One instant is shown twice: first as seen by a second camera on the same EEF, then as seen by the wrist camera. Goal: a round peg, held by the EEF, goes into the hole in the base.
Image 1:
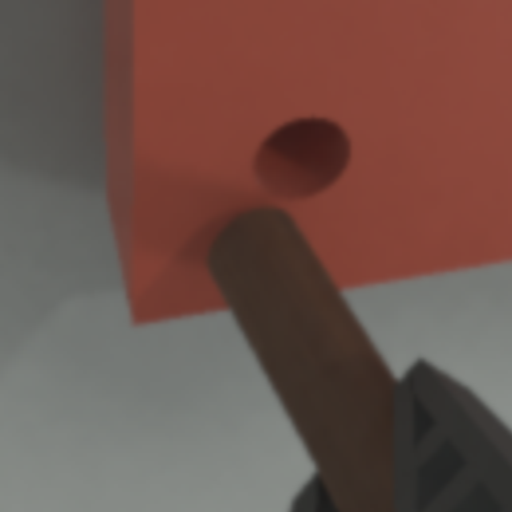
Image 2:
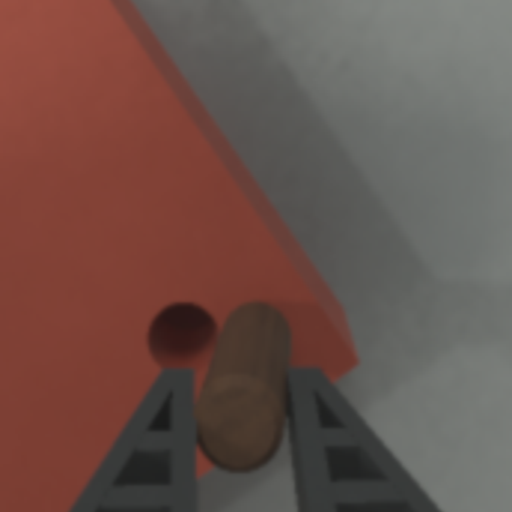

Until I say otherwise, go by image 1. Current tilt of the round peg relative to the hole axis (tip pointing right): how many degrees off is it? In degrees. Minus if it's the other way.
-9
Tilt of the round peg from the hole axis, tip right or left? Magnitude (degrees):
9° left
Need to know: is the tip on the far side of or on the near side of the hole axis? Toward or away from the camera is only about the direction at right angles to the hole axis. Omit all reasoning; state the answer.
Far side
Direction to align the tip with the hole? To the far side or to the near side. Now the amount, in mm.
6.3 mm to the near side
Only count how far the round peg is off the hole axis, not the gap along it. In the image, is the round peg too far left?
Yes
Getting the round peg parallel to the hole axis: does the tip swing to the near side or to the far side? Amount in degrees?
4° to the far side
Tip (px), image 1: [248, 240]
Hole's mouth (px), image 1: [302, 159]
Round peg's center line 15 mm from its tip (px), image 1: [315, 352]
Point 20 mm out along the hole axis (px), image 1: [363, 310]
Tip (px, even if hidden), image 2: [256, 337]
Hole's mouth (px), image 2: [183, 338]
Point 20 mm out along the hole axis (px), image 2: [177, 410]
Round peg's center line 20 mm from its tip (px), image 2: [247, 381]
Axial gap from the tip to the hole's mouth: 0.8 mm
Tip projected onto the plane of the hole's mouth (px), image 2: [256, 334]
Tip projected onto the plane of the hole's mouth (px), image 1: [247, 235]
